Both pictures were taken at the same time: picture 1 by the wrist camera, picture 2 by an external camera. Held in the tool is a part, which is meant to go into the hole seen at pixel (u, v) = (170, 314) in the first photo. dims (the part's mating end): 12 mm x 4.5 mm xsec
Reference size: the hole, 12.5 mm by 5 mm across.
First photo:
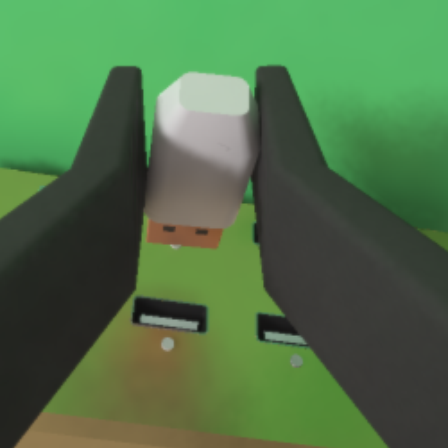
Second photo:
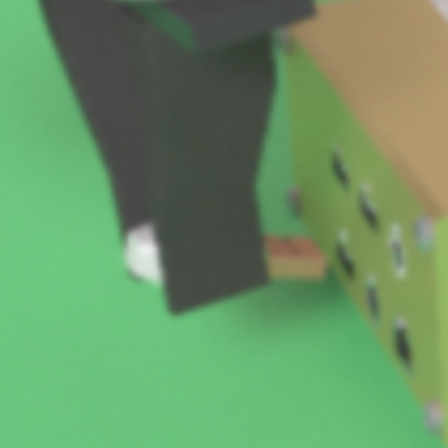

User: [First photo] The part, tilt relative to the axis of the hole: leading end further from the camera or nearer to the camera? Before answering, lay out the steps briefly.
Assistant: If it were straight, the part would be seen about 39° from end-on
It's seen about 27° from end-on
Its back end leans 39 - 27 = 12° nearer to the camera, so its leading end points further from the camera
Answer: further

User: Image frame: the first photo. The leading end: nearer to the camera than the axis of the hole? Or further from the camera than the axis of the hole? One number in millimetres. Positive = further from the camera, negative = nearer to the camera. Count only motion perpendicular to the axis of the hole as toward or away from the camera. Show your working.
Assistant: The first photo: leading end at [182, 234], hole at [170, 314]
The second photo: leading end at [316, 257], hole at [368, 211]
Let g be the gap along the axis, d the offset away from the first photo's camera, and s the offset to the right in the first photo
s ≈ -1.1 mm
In the first photo it looks 12.7 mm out along the axis: 0.54 g + 0.84 d + 0.01 s = 12.7
In the second photo it looks 11.5 mm out along the axis: 0.97 g + 0.12 d + 0.19 s = 11.5
Solving: g = 11.1 mm, d = 8.0 mm
Answer: 8.0

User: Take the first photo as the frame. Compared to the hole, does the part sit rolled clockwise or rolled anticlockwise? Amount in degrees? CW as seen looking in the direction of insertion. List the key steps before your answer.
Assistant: Across its leading end, its midline runs from [147, 230] to [217, 237]
Matched to the hole, that would run from [147, 229] to [217, 238]
So it's rolled about 2° anticlockwise
Answer: anticlockwise, 2 degrees
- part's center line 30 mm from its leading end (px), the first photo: [206, 129]
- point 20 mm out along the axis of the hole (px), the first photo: [188, 239]
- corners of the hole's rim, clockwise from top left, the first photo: [135, 296], [207, 306], [206, 333], [131, 323]
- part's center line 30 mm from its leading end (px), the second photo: [170, 254]
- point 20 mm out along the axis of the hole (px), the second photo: [270, 227]
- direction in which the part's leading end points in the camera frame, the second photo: [0.95, 0.06, 0.31]
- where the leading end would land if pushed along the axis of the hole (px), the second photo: [370, 248]
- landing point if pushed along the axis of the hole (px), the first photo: [173, 273]

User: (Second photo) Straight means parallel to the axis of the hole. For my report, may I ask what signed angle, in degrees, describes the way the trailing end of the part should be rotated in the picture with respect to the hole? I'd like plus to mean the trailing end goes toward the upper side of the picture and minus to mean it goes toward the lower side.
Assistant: -10°

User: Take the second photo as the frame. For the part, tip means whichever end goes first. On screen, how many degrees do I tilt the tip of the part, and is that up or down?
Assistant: 10°, up
